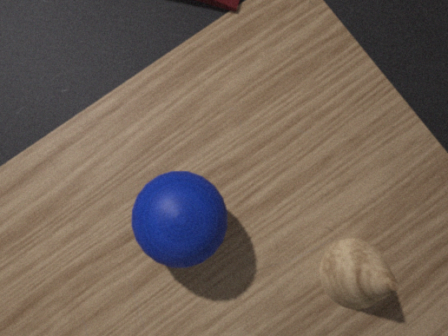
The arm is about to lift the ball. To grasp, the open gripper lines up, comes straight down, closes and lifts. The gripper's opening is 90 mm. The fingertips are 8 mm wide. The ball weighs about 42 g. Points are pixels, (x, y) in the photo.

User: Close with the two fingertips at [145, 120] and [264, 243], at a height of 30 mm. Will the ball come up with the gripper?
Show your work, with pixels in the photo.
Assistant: Way in: clear.
The fingers overlap it by 13 mm from their tips.
They meet a corner or a slope.
That's too steep for friction to hold.
Answer: No.
